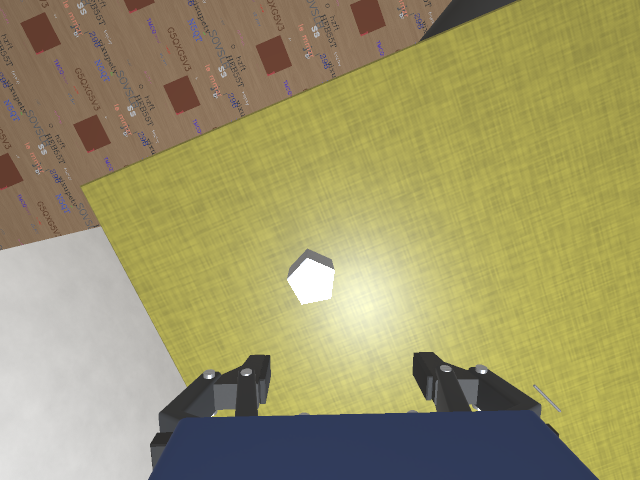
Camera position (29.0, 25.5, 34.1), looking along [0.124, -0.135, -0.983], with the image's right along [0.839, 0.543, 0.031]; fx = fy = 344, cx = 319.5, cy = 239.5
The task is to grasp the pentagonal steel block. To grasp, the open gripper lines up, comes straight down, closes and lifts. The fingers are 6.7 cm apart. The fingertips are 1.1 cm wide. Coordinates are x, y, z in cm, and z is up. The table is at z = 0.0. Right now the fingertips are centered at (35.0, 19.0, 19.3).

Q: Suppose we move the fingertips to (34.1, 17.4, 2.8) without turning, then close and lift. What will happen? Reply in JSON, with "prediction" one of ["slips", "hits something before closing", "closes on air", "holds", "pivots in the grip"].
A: {"prediction": "holds"}
